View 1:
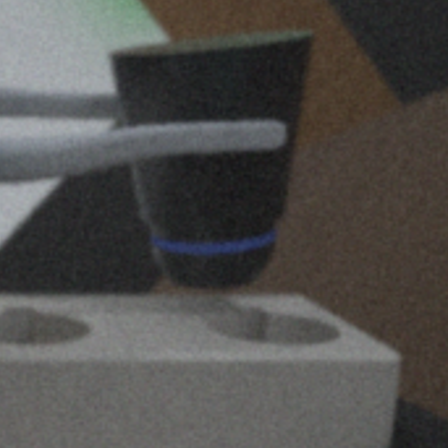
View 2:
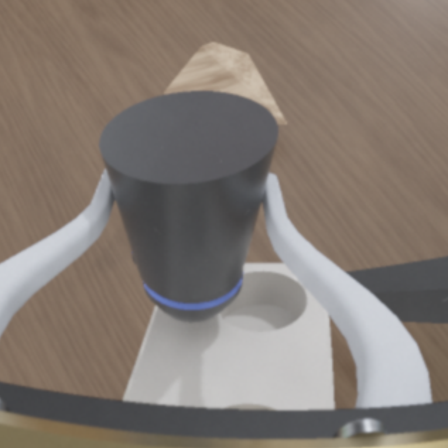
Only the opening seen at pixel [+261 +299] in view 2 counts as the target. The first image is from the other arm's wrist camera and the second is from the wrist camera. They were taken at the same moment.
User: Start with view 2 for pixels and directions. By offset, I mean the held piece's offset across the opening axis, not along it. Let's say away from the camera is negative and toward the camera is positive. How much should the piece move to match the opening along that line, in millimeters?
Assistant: -4.3 mm
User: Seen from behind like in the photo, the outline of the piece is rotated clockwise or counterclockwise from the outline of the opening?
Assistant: clockwise
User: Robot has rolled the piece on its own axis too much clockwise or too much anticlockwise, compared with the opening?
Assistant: clockwise
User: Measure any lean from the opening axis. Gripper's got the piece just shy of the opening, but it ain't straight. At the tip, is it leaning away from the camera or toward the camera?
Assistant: Away
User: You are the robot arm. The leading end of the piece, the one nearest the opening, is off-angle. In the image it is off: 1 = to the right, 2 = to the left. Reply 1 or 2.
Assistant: 2
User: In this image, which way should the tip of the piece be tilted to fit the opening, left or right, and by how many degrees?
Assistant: Right, 3.8 degrees
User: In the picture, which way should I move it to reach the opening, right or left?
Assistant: right
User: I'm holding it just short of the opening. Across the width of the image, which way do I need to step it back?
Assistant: To the right.
